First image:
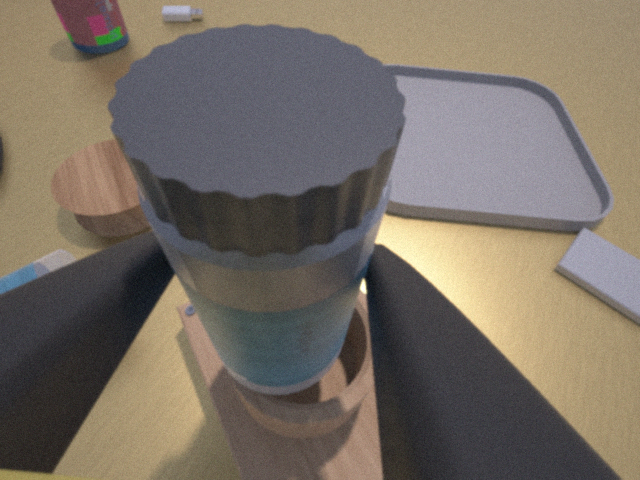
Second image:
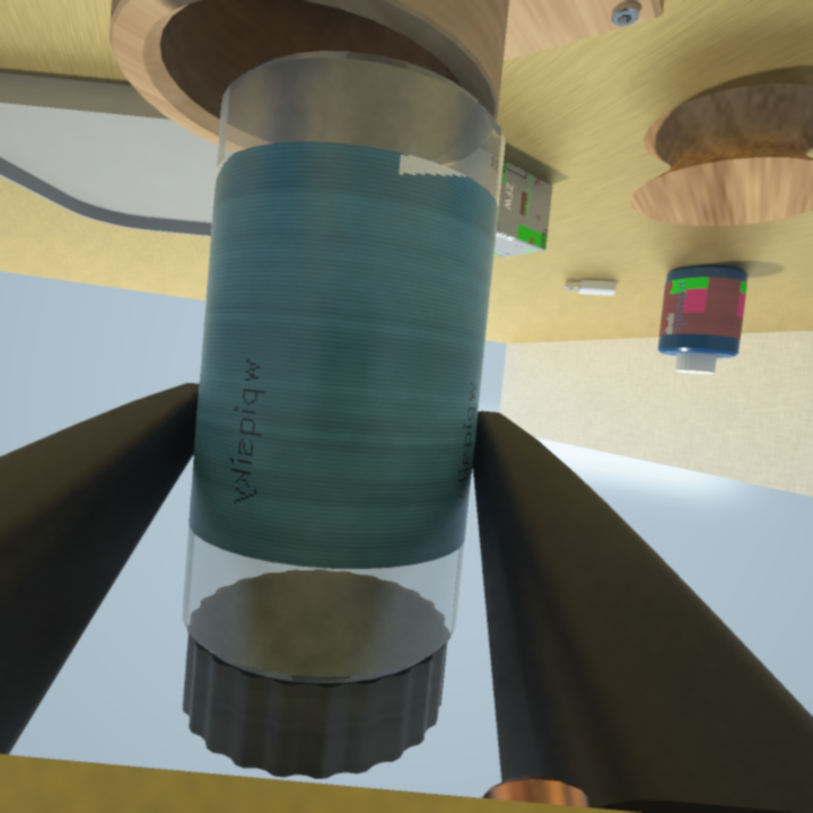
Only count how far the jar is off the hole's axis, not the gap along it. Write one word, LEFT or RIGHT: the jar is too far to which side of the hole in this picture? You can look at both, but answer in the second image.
RIGHT
